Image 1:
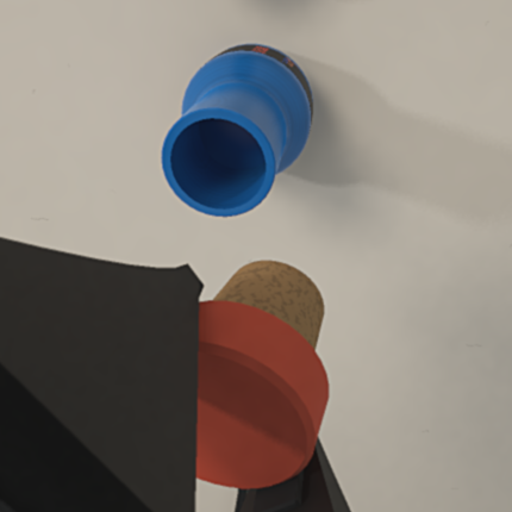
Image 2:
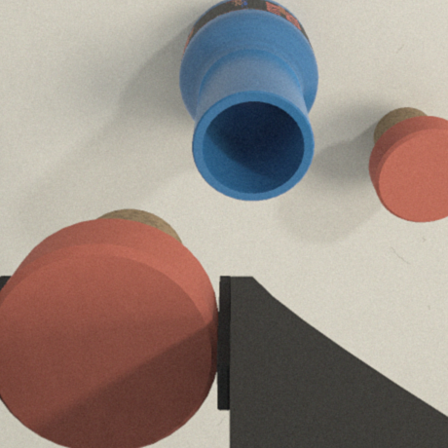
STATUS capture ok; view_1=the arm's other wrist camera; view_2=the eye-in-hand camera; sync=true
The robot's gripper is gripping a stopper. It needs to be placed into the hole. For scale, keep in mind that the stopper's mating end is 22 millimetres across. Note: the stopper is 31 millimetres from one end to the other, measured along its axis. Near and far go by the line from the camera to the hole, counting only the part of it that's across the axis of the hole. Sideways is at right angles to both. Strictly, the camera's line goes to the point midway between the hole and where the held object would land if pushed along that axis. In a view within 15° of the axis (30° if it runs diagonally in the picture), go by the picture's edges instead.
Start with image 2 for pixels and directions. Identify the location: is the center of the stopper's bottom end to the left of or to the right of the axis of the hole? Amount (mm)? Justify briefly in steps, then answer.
Leading end at [130, 261], hole at [253, 149]
Gap along the axis ≈ 33.7 mm
Pushed straight in, it lands at [152, 173]
Its miss has a component of 97.8 px to the left
Scale that way ≈ 4.48 px/mm
Offset = 97.8 / 4.48 = 21.8 mm
=> left, 21.8 mm
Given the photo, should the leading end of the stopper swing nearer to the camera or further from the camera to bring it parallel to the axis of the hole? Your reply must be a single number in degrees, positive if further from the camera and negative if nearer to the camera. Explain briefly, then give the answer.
If it were straight, the stopper would be seen about 37° from end-on
It's seen about 24° from end-on
Its rear end leans 37 - 24 = 13° nearer to the camera, so its leading end points further from the camera
=> -13
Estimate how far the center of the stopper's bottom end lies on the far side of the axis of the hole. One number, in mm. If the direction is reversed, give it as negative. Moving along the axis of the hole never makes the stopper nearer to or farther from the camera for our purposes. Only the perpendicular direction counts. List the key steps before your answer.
Image 2: leading end at [130, 261], hole at [253, 149]
Image 1: leading end at [275, 302], hole at [218, 165]
Let g be the gap along the axis, d the offset away from image 2's camera, and s the offset to the right in image 2
s ≈ -21.8 mm
In image 2 it looks 18.6 mm out along the axis: 0.43 g + 0.89 d + 0.16 s = 18.6
In image 1 it looks 17.3 mm out along the axis: 0.38 g - 0.77 d - 0.51 s = 17.3
Solving: g = 33.6 mm, d = 8.6 mm
=> 8.6
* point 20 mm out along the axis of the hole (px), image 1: [199, 196]
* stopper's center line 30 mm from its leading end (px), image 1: [216, 420]
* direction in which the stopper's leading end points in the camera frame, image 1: [0.20, -0.50, 0.84]
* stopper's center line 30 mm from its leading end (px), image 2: [102, 353]
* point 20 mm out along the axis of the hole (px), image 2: [256, 193]
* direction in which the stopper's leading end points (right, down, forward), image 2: [-0.03, -0.24, 0.97]
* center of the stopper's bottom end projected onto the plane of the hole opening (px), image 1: [289, 229]
